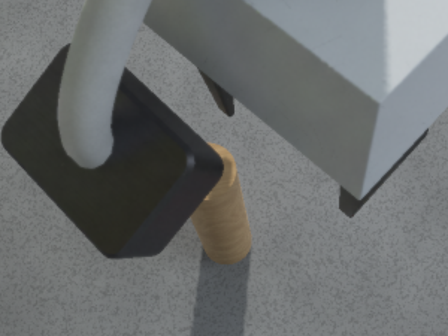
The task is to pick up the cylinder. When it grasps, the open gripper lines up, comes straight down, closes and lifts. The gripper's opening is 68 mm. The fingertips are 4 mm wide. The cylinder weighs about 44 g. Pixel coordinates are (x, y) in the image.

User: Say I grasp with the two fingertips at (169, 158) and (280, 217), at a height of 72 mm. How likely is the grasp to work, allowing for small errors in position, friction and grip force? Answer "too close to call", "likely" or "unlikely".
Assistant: too close to call
